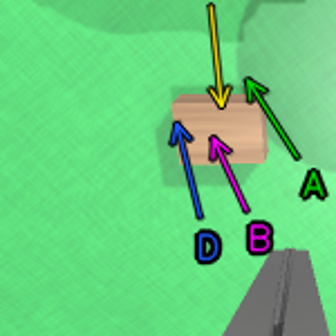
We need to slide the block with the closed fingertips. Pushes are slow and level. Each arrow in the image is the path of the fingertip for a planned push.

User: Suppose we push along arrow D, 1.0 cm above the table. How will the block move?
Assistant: It slides, and turns clockwise by about 40° (seen from above).
